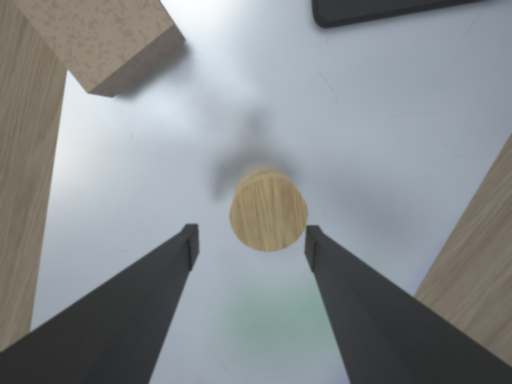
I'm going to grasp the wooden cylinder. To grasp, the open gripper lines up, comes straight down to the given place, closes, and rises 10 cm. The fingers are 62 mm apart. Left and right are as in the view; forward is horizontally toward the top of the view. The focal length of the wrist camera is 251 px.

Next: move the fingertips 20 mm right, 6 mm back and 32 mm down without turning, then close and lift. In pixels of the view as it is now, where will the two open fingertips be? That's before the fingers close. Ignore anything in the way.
[237, 226] and [323, 227]

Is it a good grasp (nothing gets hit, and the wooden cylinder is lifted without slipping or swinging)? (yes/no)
no
